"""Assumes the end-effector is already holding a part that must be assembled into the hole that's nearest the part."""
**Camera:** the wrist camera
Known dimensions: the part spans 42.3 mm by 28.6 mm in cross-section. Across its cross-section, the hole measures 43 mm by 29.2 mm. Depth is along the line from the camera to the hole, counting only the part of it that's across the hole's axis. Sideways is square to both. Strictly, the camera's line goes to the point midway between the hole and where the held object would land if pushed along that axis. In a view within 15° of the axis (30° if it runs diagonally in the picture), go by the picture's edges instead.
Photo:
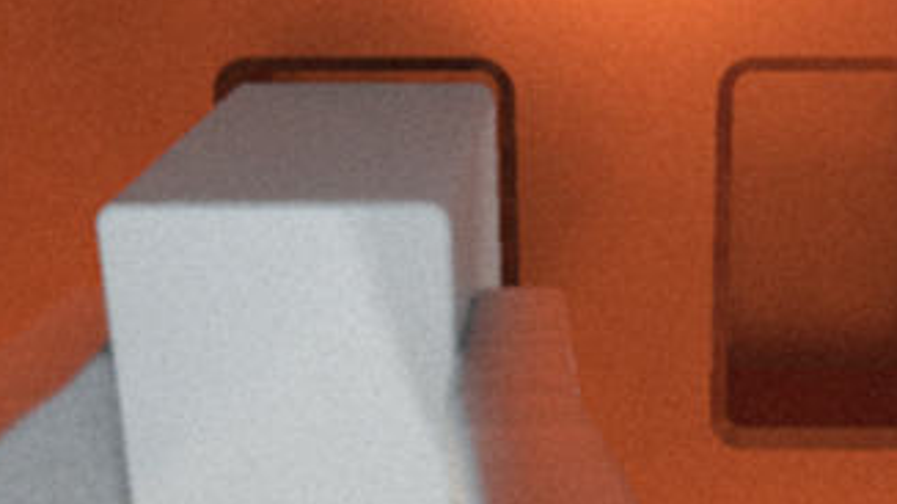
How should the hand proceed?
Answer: It's lined up and straight, so push it straight in.
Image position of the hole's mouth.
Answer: [374, 262]
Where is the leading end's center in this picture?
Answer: [373, 268]
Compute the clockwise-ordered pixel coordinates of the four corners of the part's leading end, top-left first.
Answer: [231, 82], [494, 82], [504, 439], [263, 439]
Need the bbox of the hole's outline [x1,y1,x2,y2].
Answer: [229, 74, 507, 434]
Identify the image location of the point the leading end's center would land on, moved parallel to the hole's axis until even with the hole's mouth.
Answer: [375, 264]
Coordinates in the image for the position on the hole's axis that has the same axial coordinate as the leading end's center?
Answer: [372, 266]
